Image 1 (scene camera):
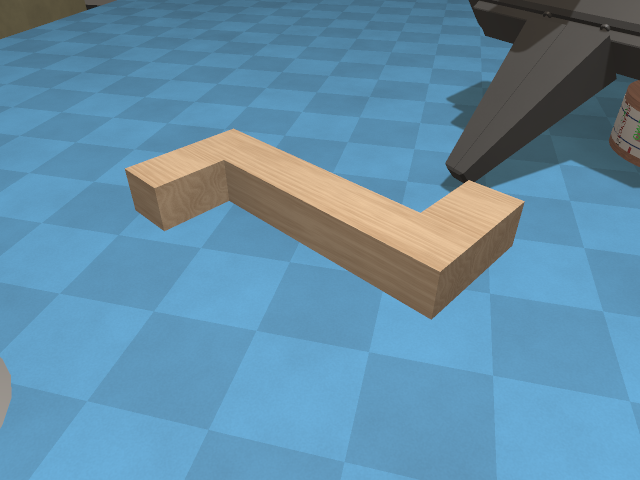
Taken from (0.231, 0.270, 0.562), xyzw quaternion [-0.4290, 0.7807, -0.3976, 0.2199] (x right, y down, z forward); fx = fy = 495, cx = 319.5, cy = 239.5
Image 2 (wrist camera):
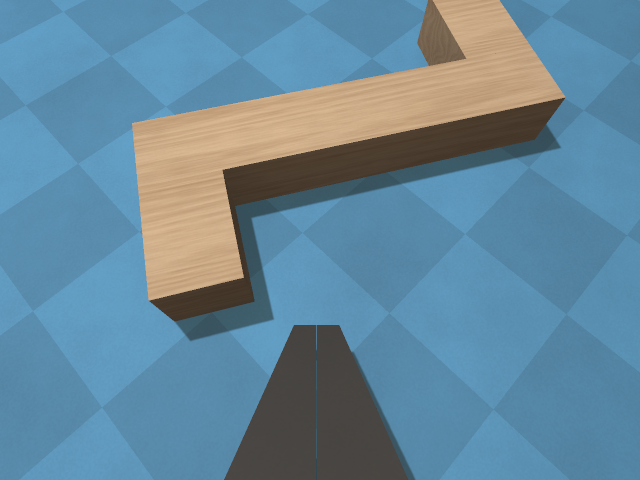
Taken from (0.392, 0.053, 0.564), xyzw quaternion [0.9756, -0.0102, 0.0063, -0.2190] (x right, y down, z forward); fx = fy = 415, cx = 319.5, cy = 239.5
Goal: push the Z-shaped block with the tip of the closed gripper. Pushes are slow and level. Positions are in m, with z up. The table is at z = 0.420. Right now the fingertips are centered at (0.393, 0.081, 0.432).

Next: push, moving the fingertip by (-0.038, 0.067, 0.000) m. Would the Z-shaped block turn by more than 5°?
Yes
